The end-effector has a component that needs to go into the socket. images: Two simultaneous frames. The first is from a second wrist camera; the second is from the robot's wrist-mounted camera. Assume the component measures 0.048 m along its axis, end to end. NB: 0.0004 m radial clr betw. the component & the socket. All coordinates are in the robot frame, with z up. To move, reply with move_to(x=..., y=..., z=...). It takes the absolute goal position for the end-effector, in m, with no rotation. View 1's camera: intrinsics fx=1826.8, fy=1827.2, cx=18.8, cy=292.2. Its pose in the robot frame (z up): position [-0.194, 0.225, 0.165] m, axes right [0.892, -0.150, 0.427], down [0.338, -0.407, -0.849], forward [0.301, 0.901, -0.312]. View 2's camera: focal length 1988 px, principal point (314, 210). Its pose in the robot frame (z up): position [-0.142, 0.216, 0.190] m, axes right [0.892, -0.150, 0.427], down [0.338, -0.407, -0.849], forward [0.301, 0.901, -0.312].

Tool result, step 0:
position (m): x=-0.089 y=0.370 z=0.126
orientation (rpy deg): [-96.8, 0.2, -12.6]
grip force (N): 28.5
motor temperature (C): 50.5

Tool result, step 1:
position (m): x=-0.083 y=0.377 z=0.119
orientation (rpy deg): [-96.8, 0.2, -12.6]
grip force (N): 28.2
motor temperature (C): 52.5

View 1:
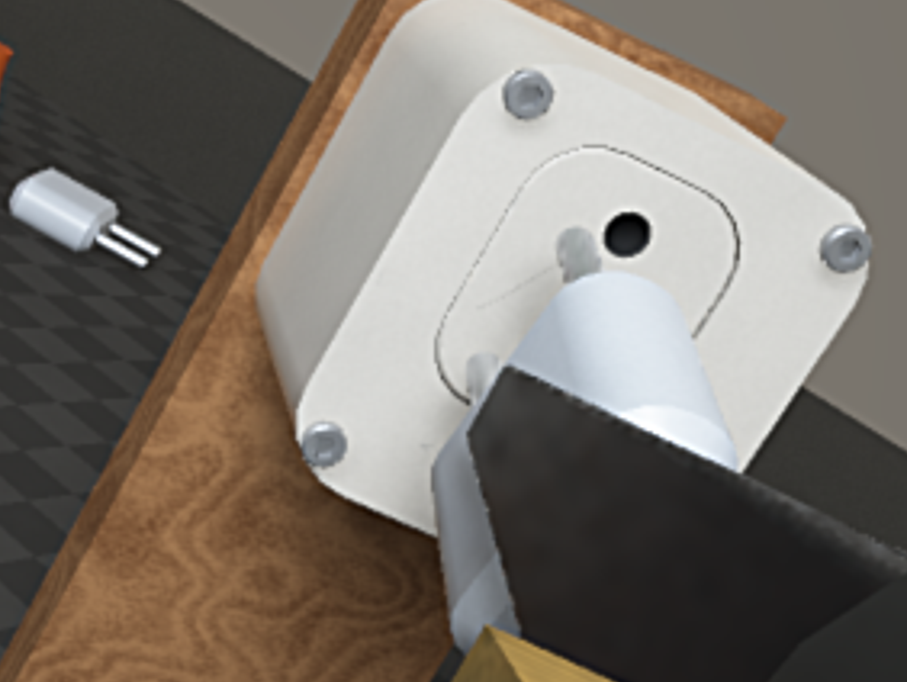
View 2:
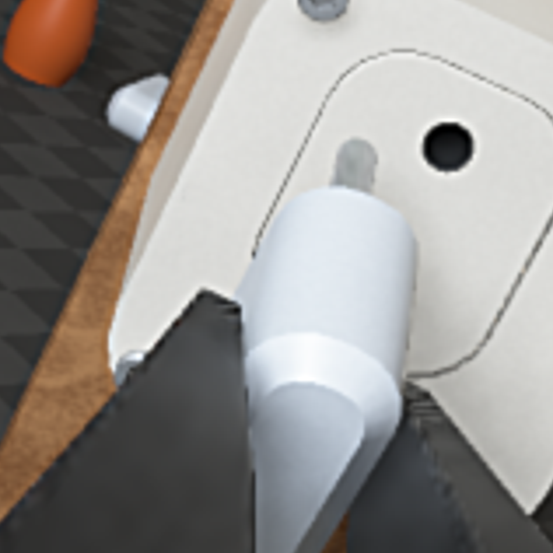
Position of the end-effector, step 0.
x=-0.089 y=0.370 z=0.126
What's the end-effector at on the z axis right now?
0.119 m
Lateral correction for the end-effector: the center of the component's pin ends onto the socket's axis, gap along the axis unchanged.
move_to(x=-0.073, y=0.375, z=0.120)
